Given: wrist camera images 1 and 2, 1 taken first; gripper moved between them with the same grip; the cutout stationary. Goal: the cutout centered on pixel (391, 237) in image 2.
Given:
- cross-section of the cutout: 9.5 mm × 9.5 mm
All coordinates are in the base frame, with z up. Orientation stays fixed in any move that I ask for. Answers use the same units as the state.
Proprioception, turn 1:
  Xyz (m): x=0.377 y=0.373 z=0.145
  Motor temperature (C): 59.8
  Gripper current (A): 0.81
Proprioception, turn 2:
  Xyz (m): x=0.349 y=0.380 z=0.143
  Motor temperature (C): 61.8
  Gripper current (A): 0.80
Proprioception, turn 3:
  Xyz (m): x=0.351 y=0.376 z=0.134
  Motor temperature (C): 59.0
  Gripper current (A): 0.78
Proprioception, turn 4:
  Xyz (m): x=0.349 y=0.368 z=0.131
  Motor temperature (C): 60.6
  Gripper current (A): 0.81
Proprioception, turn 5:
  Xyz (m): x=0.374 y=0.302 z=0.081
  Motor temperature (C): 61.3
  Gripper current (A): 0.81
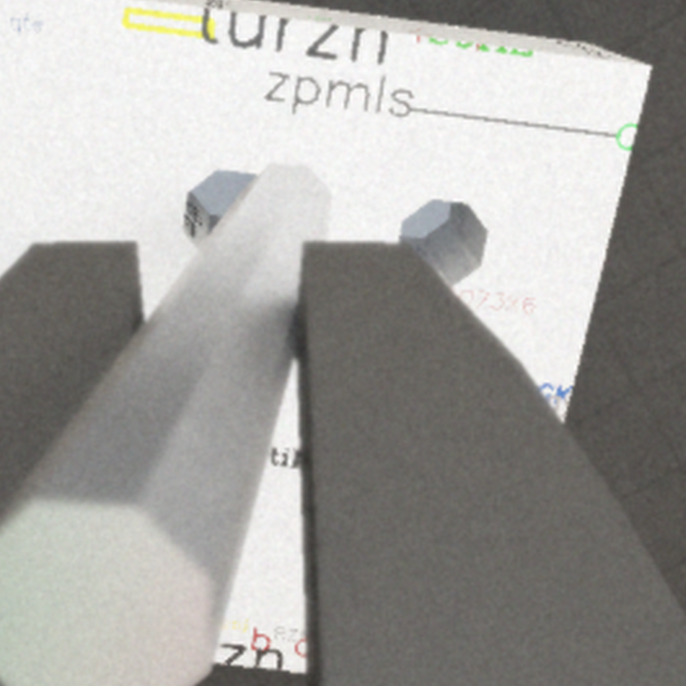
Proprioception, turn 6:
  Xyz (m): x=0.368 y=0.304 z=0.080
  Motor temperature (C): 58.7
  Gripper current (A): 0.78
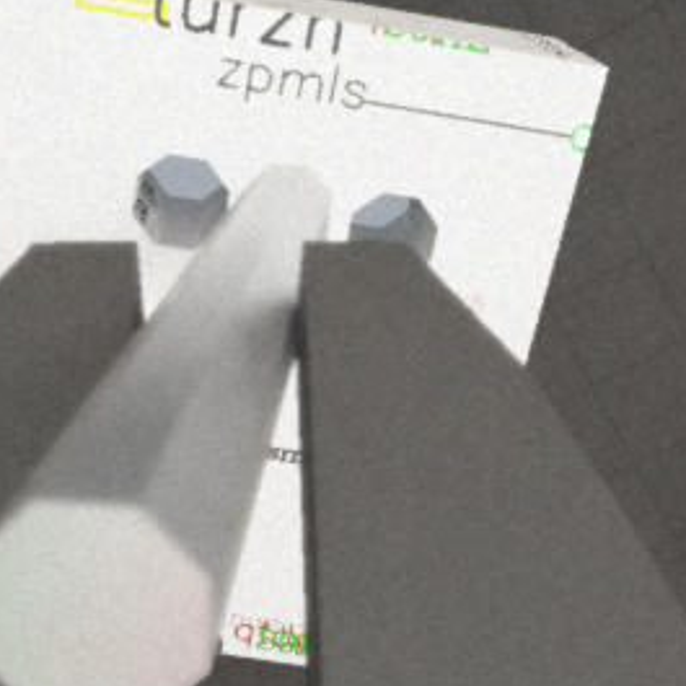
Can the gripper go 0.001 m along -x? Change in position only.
x=-0.001 y=0.000 z=0.000
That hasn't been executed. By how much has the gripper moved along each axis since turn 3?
x=0.017 y=-0.072 z=-0.054
